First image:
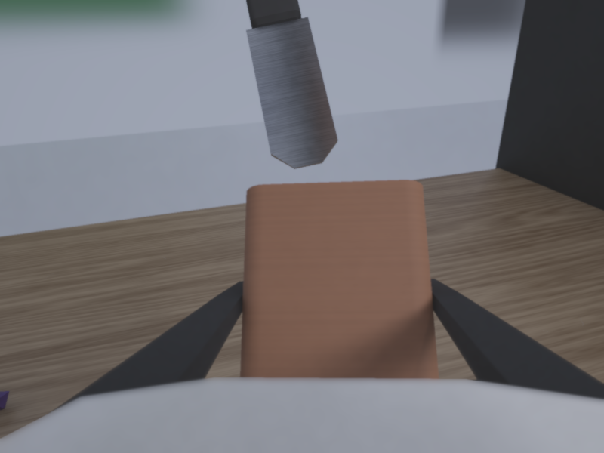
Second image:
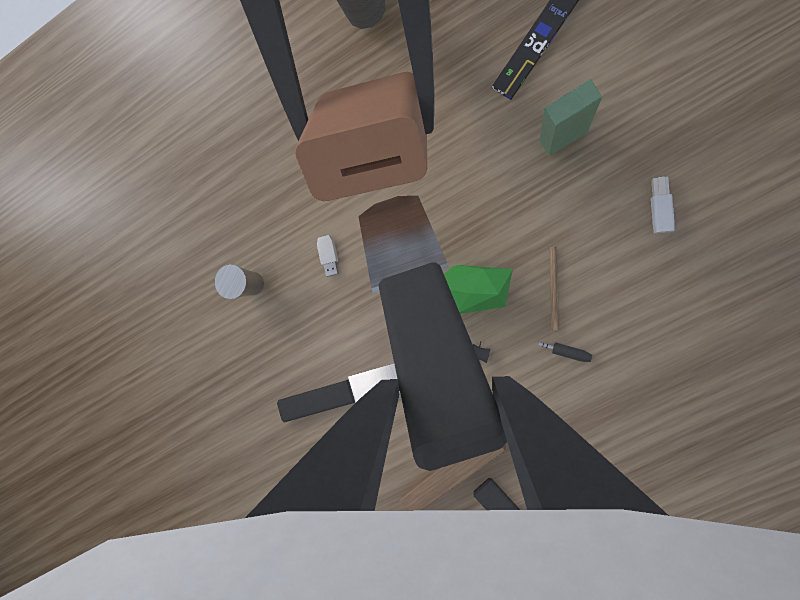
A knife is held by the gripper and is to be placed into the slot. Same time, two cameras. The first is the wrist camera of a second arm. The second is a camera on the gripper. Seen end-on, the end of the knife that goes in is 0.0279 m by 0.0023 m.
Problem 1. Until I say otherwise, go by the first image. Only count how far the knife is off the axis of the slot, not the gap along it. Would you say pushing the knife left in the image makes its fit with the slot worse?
Yes
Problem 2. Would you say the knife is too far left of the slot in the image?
Yes
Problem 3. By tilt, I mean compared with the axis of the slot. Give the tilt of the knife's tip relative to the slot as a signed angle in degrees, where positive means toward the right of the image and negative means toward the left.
+11°
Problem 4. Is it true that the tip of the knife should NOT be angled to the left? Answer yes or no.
no
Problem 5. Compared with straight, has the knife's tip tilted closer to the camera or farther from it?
Farther from the camera.
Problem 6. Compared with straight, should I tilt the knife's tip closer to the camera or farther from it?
Closer to the camera.
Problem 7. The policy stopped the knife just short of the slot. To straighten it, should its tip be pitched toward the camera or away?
Its tip should be pitched toward the camera.
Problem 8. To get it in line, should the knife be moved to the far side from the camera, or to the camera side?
To the camera side, 10.2 mm.
